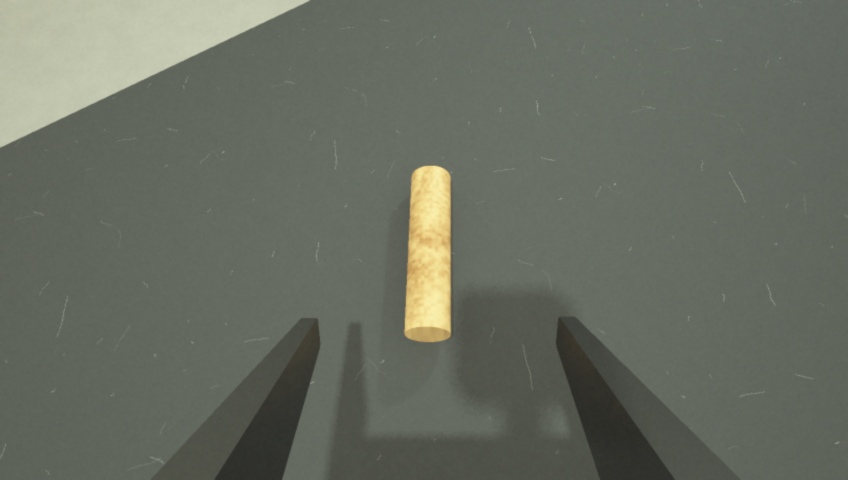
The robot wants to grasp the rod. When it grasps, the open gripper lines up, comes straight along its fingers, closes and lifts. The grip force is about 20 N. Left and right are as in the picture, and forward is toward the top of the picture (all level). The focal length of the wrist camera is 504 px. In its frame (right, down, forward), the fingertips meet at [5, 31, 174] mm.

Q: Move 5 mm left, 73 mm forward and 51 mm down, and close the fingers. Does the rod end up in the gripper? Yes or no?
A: Yes
